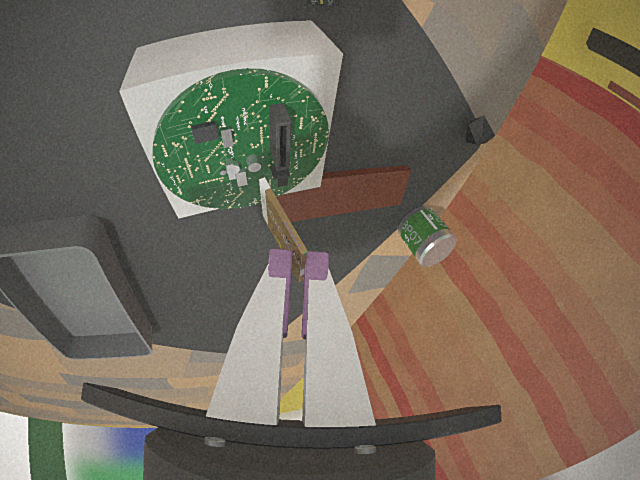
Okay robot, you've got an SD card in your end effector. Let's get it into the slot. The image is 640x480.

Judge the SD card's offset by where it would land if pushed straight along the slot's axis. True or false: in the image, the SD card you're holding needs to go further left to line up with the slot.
False
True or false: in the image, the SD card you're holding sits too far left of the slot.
True
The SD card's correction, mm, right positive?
14 mm
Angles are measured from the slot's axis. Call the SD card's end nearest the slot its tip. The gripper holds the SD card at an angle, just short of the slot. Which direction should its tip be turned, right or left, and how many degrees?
Right, 11 degrees
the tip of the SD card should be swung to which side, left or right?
right
